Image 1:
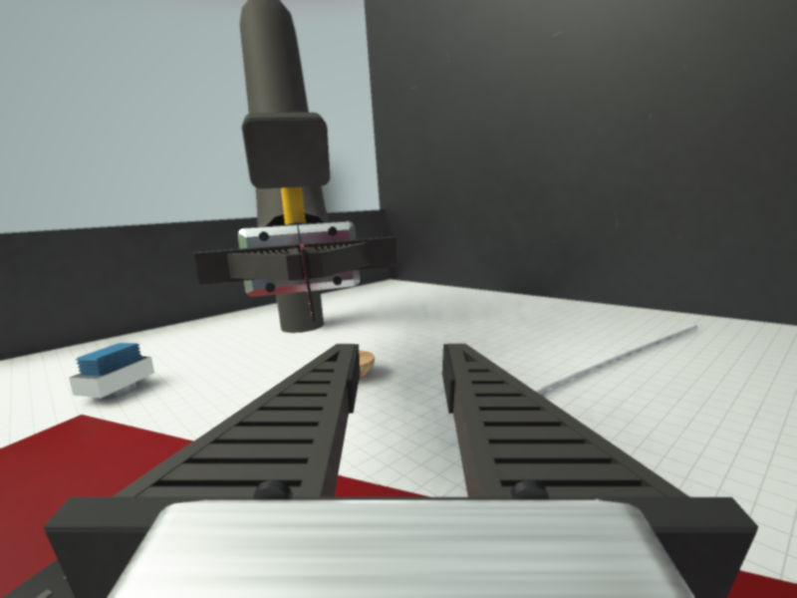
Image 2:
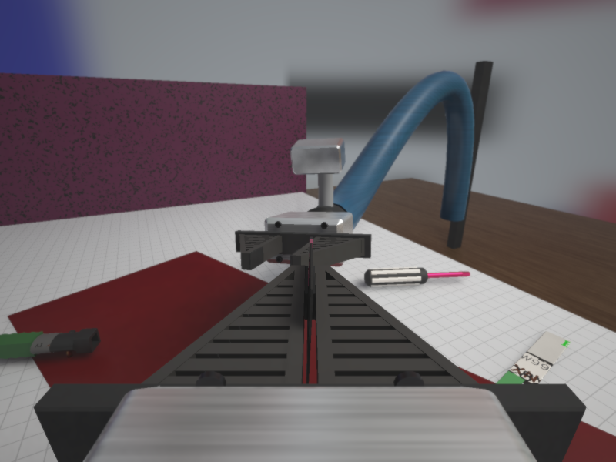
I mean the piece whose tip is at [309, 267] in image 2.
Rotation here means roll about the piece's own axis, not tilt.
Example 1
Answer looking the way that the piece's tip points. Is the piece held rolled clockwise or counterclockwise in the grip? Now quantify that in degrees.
clockwise, 2.5 degrees

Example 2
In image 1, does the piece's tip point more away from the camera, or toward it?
toward
